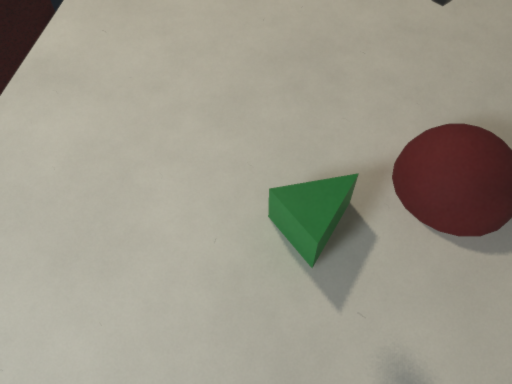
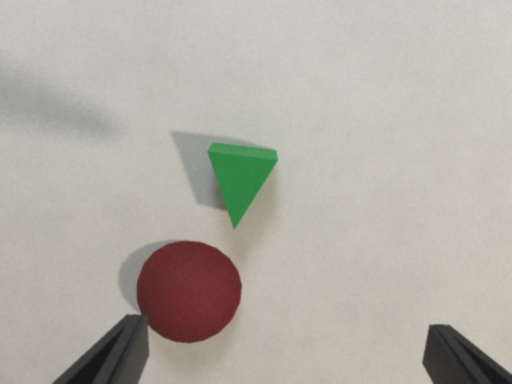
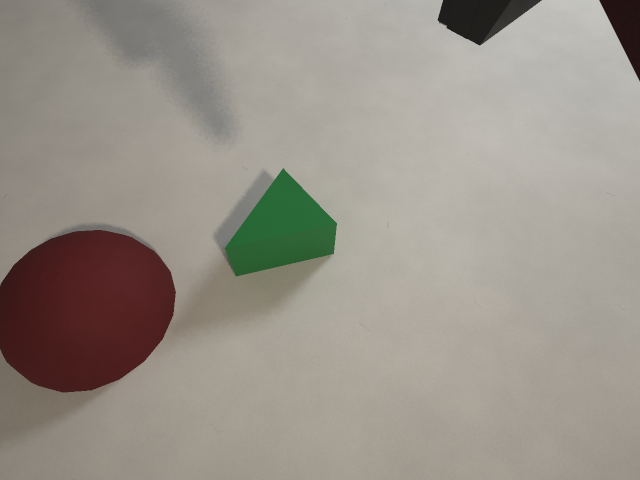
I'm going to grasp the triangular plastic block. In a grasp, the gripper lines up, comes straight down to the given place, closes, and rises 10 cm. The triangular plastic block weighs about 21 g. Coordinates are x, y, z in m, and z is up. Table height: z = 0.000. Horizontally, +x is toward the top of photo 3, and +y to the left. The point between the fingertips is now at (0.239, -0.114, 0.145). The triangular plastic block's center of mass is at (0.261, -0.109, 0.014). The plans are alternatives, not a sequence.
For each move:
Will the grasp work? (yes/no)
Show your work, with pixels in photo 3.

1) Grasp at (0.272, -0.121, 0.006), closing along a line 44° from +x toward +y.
Open fingertips: (259, 174) and (366, 269)
Their height above the table: 0.006 m
Way in: clear.
The fingers overlap it by 0.021 m from their tips.
Width at the pads: 0.038 m
Once gripped, the pads press on it head-on.
Weight: about 21 g
Center of mass: (284, 228), 0.014 m horizontally from the middle of where it's gripped
The pads can hold that.
Answer: yes

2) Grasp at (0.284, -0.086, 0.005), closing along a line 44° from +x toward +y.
Open fingertips: (198, 157) and (292, 246)
Their height above the table: 0.005 m
Way in: a finger hits the triangular plastic block at (280, 229).
Answer: no
